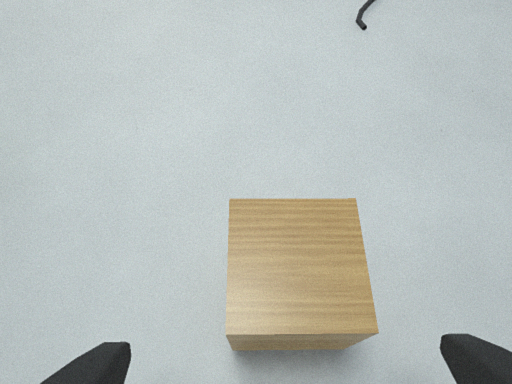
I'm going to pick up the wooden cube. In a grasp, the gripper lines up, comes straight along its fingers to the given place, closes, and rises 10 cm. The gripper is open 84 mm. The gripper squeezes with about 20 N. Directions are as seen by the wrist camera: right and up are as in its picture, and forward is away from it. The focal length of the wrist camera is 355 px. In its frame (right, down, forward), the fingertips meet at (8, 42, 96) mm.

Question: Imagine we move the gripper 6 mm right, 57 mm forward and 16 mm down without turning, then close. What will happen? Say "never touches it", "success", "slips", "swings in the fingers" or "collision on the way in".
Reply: success
